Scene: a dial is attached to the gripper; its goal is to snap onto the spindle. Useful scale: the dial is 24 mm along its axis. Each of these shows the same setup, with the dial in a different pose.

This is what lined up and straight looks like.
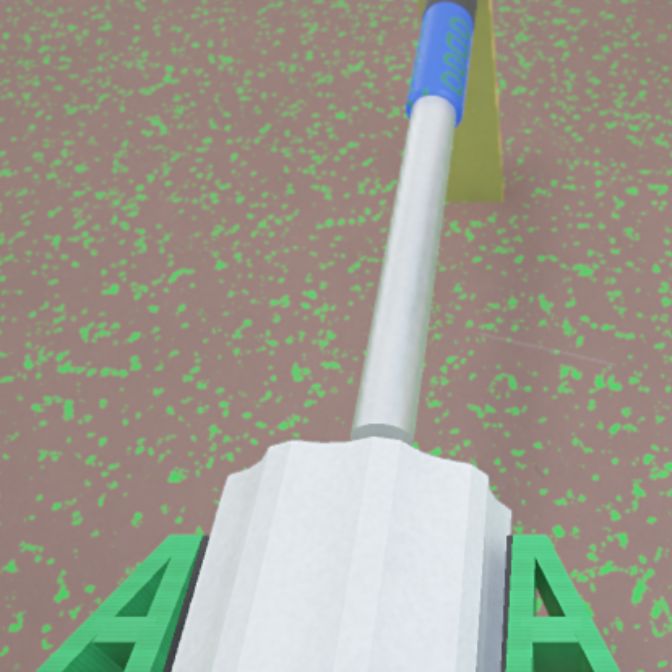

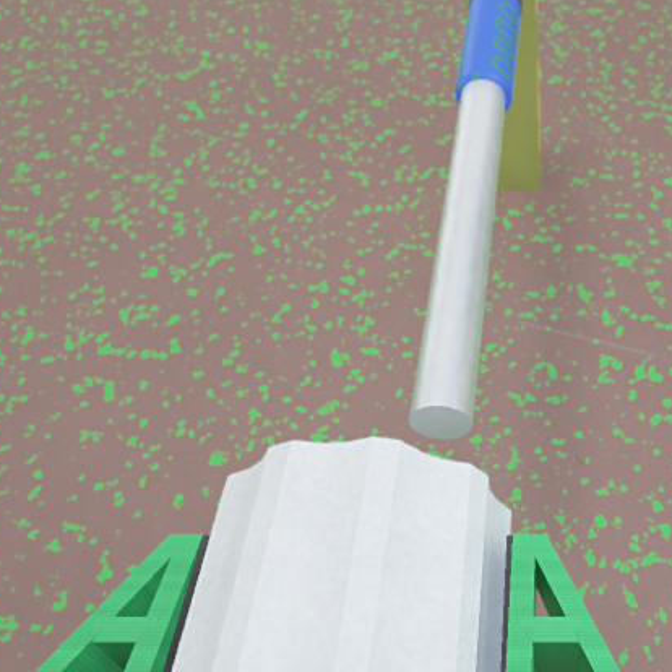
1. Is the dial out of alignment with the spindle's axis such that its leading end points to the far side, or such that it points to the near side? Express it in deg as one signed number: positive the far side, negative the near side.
1
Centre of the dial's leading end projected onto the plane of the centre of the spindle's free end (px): (384, 431)

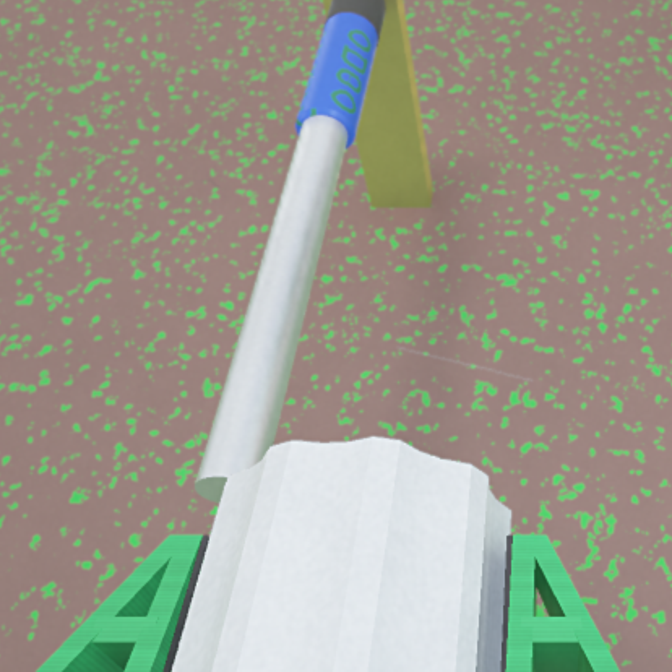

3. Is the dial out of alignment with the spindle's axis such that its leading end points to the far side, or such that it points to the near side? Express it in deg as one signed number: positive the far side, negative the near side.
2
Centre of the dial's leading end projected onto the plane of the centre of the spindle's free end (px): (374, 484)
